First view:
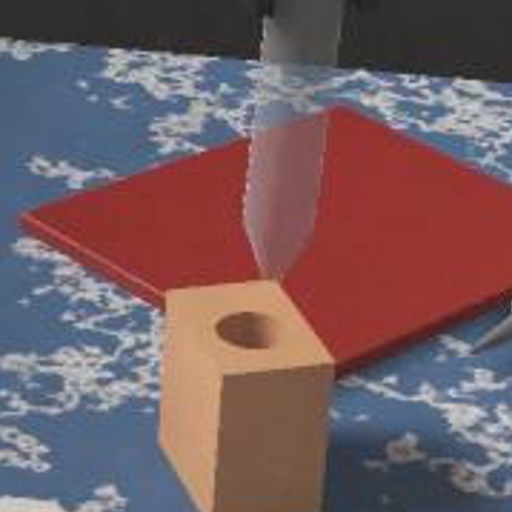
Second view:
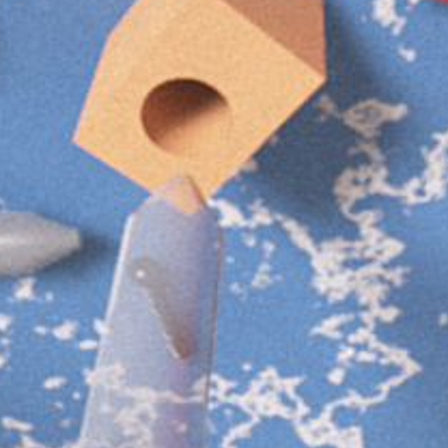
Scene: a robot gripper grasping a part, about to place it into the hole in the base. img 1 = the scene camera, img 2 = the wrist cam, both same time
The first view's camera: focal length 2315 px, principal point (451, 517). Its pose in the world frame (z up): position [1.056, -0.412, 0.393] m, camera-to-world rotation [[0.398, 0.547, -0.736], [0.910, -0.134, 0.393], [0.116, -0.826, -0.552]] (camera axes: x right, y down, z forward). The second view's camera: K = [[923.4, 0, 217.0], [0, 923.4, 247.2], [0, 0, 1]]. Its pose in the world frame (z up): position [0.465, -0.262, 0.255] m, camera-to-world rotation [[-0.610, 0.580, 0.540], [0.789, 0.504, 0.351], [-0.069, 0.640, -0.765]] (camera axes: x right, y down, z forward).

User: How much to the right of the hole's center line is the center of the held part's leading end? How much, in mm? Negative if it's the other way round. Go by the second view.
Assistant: 1.5

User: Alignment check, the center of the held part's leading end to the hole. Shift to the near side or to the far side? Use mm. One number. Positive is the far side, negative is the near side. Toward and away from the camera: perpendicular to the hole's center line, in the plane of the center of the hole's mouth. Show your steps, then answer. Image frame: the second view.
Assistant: The second view: tip at (183, 182), hole at (186, 118)
The first view: tip at (271, 278), hole at (252, 330)
Let g be the gap along the axis, d the offset away from the second view's camera, and s the offset to the right in the second view
s ≈ 1.5 mm
In the second view it looks 12.3 mm out along the axis: 0.54 g + 0.84 d - 0.01 s = 12.3
In the first view it looks 13.9 mm out along the axis: 0.87 g - 0.32 d + 0.38 s = 13.9
Solving: g = 16.8 mm, d = 3.9 mm
Answer: -3.9

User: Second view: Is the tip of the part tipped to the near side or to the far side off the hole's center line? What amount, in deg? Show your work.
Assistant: If it were straight, the part would be seen about 36° from end-on
It's seen about 38° from end-on
Its back end leans 38 - 36 = 2° to the far side, so its tip points to the near side
Answer: Near side, 2 degrees

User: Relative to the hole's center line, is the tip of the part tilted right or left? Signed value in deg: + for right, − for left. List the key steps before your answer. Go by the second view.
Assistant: Tip at (183, 182)
50 mm back along its center line: (153, 377)
If it were straight, that would be at (152, 369)
The difference has a component of 2.6 px right
At about 6.37 px/mm, that's 2.6 / 6.37 = 0.4 mm
Its back end leans asin(0.4 / 50) = 0° that way
Answer: 0
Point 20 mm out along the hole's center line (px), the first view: (257, 263)
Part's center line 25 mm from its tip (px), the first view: (282, 192)
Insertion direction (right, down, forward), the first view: [-0.12, 0.83, 0.55]
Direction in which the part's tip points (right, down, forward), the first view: [-0.15, 0.81, 0.56]
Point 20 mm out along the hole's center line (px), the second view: (176, 174)
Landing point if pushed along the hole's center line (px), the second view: (190, 135)
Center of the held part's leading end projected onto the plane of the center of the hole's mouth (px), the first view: (267, 334)

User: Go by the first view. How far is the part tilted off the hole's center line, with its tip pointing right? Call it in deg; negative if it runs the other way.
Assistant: -2
